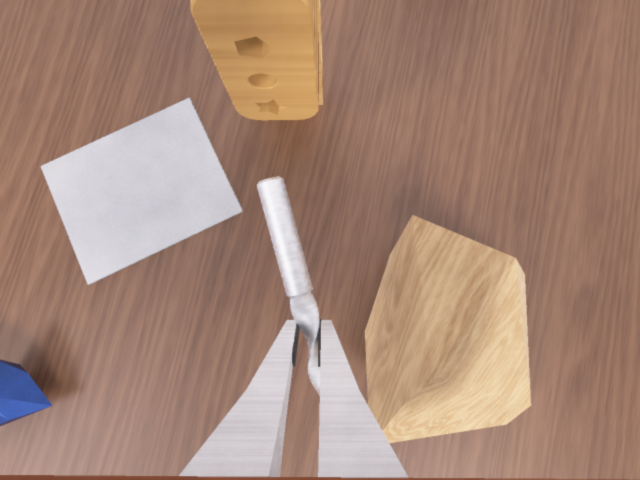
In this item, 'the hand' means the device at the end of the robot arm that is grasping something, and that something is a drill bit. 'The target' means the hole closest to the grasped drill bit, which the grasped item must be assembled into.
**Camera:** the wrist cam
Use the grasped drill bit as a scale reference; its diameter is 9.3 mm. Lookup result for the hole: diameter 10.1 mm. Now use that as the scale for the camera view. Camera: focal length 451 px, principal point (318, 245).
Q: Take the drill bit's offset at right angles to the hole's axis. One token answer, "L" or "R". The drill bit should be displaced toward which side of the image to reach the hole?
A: L
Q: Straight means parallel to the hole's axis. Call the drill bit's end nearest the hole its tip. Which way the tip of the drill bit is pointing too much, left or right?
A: It points too much to the left.
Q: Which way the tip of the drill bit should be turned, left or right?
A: It should be turned to the right.
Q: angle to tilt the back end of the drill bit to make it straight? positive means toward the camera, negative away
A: +10°
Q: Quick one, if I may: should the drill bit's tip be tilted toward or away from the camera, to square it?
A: Away
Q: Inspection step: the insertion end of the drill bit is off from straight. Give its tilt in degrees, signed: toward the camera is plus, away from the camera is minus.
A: 10°
